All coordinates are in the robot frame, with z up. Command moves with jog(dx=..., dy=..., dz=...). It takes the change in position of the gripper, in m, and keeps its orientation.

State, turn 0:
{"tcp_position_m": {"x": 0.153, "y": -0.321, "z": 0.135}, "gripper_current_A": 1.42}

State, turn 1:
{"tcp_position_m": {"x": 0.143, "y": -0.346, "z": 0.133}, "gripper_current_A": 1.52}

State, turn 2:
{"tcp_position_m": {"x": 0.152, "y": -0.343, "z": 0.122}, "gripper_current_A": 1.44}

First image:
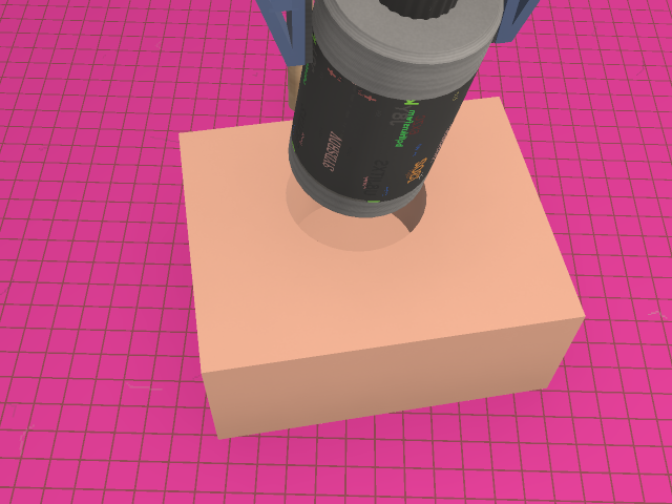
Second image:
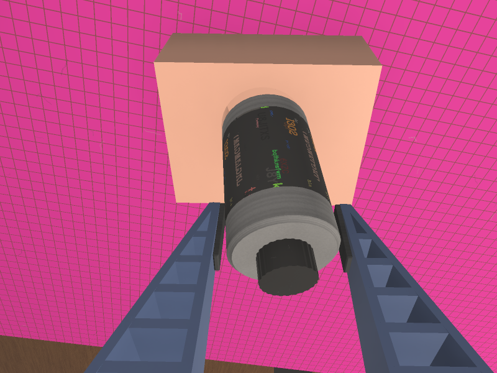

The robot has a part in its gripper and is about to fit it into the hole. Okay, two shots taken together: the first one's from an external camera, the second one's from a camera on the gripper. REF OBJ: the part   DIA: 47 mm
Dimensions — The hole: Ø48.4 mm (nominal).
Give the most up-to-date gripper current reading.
1.44 A
